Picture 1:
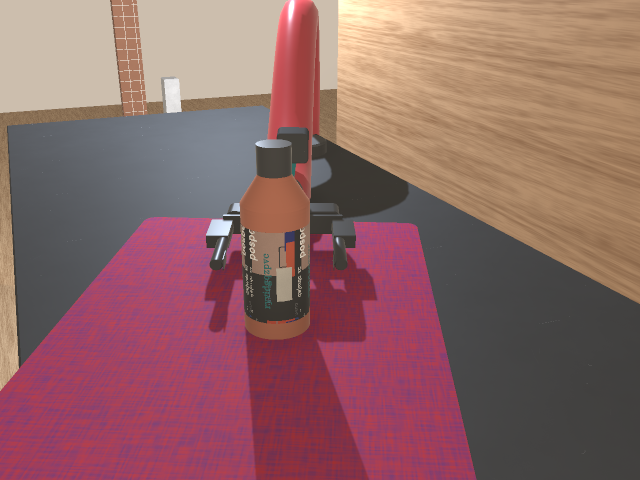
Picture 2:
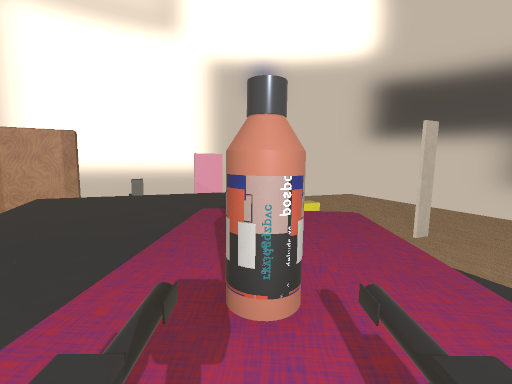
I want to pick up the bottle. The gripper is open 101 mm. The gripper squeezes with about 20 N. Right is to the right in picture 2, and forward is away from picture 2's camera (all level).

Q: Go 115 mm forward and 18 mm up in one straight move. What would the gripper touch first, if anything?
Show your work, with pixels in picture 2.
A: Path of the gripper's tip: [268, 291] to [263, 216]
Height above the table: 32 mm to 50 mm
Nothing is in the way.
Answer: Nothing
